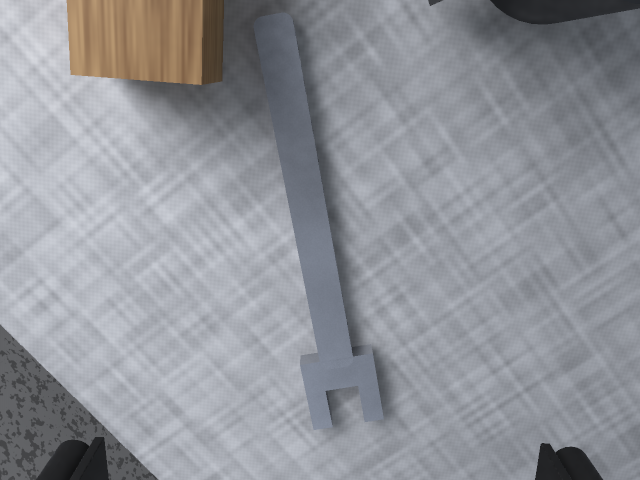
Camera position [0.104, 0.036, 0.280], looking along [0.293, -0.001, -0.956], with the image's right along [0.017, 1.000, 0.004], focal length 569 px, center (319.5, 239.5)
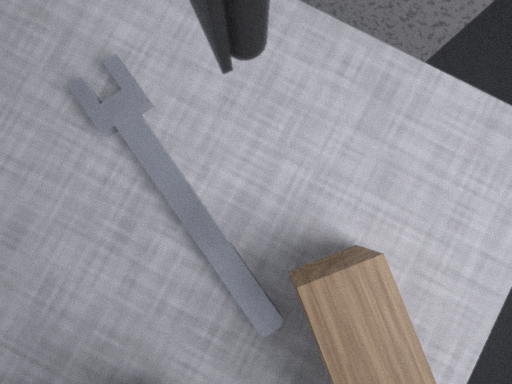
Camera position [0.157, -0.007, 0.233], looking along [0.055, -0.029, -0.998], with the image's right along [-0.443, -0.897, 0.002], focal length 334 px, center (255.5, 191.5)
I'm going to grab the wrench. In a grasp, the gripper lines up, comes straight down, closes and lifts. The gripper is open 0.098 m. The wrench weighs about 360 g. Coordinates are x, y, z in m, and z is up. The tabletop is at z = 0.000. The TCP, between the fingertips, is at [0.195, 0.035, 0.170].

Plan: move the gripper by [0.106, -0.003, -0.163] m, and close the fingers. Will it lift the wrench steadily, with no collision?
No

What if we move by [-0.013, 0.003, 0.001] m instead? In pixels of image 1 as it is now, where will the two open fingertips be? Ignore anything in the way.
[113, 430] and [555, 436]
